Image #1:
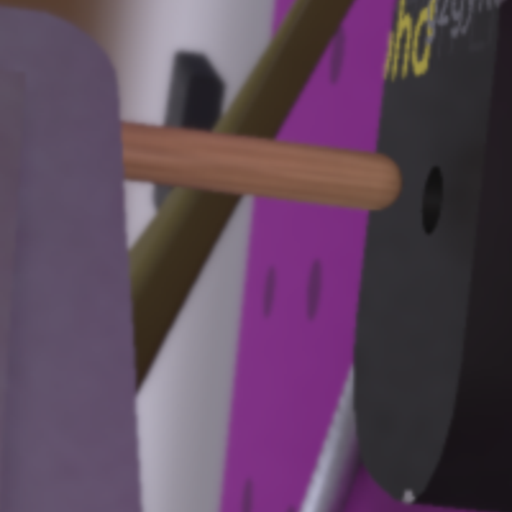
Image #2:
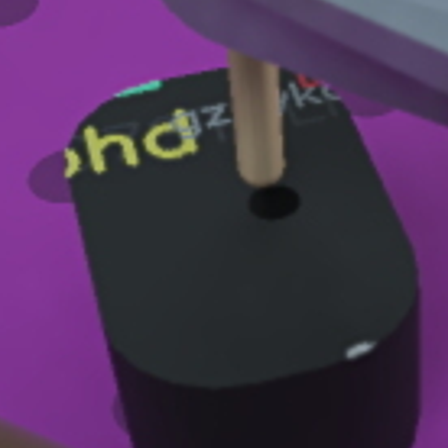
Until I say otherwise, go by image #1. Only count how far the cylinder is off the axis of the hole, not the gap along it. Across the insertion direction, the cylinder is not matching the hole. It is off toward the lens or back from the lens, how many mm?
Back from the lens, 1 mm.
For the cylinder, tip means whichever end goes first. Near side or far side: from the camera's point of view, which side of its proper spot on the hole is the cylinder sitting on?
Far side
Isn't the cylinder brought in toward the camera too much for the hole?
No
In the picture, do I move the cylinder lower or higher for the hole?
Move it lower in the picture.
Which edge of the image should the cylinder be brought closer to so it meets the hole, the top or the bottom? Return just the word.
bottom
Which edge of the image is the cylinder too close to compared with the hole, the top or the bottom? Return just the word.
top
